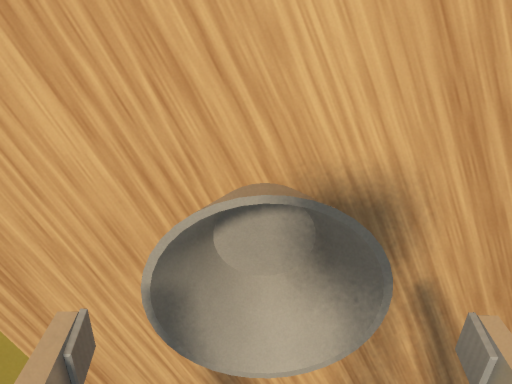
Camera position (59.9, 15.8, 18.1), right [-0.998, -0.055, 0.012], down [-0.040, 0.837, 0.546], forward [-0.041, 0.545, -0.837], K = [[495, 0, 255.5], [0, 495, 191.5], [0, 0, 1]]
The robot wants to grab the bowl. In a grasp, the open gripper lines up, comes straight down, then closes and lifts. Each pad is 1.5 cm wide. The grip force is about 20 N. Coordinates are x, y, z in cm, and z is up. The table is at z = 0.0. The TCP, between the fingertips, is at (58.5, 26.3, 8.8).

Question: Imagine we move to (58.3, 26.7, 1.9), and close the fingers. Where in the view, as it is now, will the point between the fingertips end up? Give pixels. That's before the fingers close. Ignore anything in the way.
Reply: (275, 198)

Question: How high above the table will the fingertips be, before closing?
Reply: 1.9 cm

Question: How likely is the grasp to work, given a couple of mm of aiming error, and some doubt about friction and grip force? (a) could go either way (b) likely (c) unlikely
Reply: b

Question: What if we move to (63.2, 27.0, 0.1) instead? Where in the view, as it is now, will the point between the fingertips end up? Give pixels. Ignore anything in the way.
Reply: (158, 176)

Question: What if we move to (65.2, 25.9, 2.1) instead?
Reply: (94, 178)
